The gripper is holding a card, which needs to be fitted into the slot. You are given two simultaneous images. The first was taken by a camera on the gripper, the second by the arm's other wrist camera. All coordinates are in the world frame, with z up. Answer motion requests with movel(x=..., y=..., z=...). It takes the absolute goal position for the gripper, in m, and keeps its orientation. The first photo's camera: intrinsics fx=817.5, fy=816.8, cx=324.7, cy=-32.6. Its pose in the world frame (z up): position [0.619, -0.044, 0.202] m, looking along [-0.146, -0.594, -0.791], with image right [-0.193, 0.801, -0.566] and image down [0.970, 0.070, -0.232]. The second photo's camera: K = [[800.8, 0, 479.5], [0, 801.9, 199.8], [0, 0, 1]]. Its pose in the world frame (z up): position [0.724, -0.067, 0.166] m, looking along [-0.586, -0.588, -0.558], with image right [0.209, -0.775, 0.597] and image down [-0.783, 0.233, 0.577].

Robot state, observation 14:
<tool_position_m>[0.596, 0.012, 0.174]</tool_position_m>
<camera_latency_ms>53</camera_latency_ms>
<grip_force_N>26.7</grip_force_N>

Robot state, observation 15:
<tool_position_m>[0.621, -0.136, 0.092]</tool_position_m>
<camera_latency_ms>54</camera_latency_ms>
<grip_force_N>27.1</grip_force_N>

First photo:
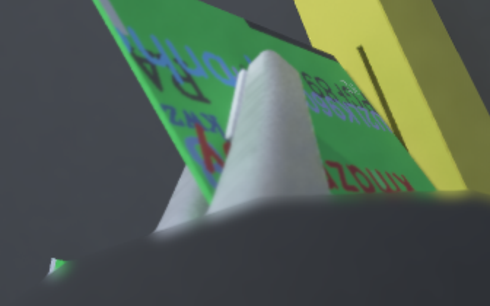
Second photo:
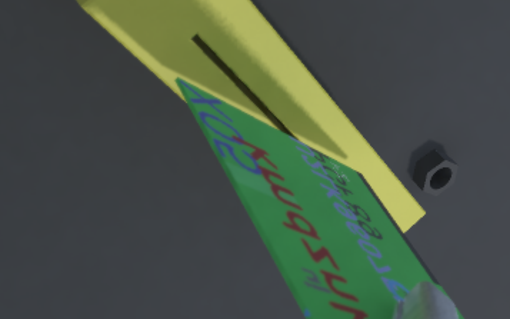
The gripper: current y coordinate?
-0.136 m

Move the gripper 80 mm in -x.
movel(x=0.541, y=-0.136, z=0.092)

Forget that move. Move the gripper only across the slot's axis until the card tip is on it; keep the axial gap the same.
movel(x=0.622, y=-0.136, z=0.092)
